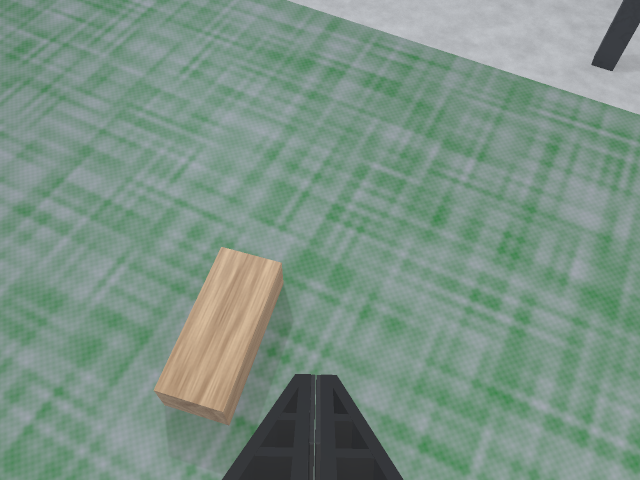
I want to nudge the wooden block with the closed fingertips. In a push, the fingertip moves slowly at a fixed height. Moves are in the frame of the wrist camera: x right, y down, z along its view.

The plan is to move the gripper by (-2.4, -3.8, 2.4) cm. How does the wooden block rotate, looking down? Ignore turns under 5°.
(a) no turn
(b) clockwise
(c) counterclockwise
c

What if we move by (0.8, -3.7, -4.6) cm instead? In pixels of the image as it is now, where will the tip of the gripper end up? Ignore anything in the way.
(353, 282)
